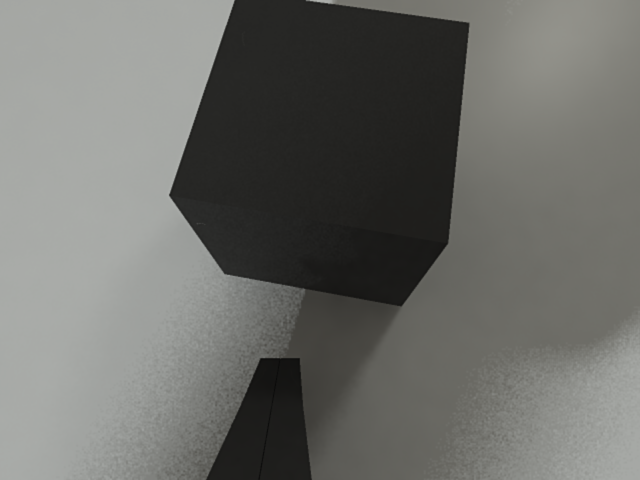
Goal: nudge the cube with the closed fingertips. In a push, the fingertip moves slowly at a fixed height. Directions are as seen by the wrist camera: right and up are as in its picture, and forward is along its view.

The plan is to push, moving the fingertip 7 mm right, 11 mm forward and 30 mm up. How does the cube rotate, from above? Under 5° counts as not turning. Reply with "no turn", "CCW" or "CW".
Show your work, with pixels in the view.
The push goes from (282, 382) to (312, 256).
In the view, it goes mostly up.
The center of mass is at (329, 166). Projected to the push's height, it's at (328, 198).
The push's line passes through the center of mass.
Pushing up, through the center of mass, slides it with almost no turn.
Answer: no turn
